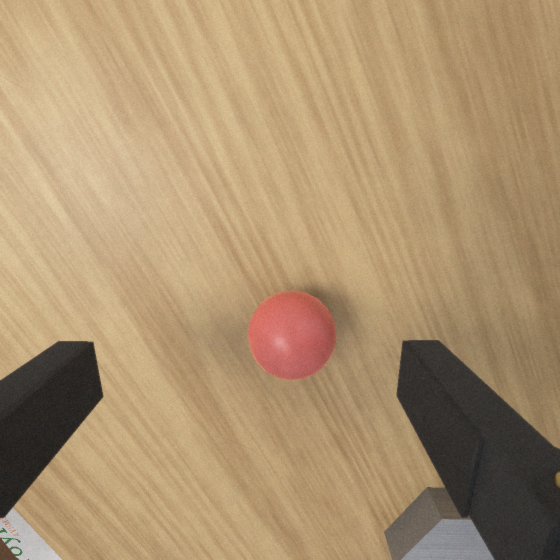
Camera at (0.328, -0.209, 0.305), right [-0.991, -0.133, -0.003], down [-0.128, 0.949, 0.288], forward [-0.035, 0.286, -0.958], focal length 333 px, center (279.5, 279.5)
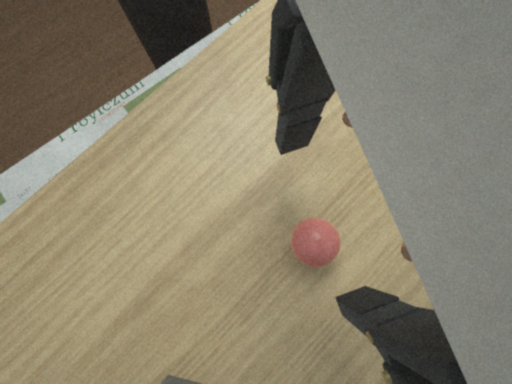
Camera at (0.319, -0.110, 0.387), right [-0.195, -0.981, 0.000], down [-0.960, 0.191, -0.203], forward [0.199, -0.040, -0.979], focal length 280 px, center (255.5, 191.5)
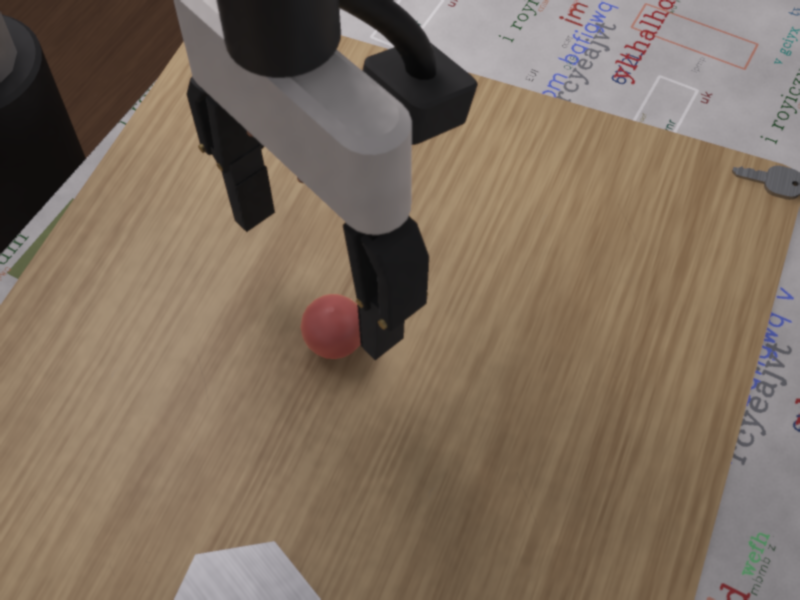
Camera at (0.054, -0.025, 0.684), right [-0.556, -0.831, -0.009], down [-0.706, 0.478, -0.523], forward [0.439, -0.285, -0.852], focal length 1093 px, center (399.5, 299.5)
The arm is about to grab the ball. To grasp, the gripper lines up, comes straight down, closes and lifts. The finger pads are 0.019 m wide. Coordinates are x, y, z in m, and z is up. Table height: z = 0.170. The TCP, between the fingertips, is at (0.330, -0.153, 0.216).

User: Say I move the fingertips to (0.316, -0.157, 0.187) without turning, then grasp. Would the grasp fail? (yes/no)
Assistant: no

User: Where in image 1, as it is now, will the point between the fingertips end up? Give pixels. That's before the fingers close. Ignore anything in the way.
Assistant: (295, 324)

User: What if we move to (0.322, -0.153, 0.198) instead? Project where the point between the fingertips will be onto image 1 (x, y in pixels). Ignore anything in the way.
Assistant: (276, 345)
